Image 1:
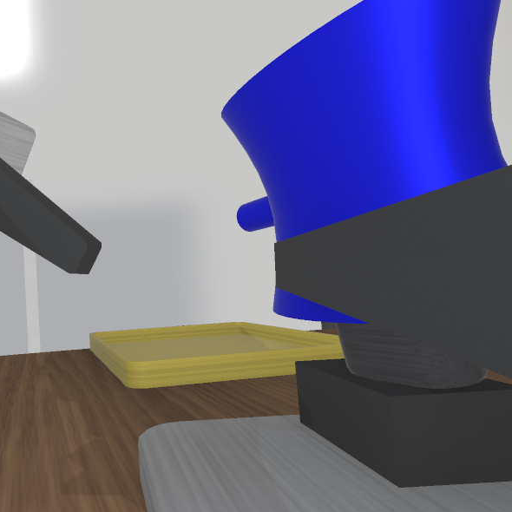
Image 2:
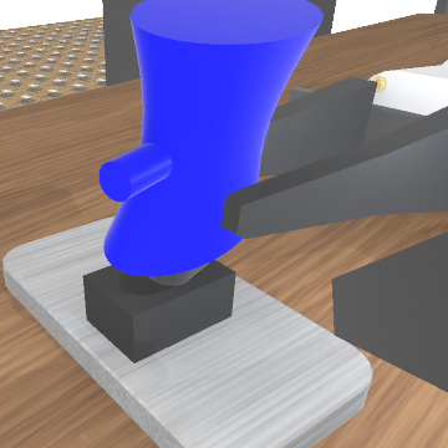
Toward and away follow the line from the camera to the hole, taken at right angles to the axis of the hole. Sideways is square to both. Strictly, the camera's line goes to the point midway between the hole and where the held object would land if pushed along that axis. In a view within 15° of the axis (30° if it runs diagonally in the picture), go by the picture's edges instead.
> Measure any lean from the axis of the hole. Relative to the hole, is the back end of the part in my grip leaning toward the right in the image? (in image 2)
Yes
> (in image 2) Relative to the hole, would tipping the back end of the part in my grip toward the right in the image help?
No
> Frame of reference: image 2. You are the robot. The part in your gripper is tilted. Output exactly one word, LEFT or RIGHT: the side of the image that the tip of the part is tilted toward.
LEFT
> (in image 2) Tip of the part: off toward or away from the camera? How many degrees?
Away, 7°
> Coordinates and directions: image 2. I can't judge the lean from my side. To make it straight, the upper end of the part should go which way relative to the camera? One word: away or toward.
away
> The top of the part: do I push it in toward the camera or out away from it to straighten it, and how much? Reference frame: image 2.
Out away from the camera, 7 degrees
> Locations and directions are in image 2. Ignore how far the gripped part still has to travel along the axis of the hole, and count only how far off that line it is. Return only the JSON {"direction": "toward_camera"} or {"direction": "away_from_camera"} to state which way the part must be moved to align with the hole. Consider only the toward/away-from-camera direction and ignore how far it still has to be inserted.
{"direction": "toward_camera"}
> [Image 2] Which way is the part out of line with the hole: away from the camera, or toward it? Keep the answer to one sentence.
It is out of line away from the camera.
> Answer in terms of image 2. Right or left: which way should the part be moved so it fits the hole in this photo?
left
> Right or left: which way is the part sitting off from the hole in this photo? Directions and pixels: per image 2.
right
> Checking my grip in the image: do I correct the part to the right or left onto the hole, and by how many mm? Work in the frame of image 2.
Left, 4.6 mm
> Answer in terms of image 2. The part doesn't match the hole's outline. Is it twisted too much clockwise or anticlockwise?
anticlockwise
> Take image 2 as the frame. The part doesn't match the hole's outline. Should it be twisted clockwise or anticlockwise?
clockwise
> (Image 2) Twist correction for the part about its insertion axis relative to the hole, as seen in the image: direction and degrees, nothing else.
clockwise 18°
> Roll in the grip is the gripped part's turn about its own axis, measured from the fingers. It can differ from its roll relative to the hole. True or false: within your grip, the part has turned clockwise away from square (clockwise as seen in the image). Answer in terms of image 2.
False
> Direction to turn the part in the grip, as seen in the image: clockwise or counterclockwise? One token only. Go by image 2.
clockwise
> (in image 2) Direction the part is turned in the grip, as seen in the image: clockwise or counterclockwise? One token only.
counterclockwise
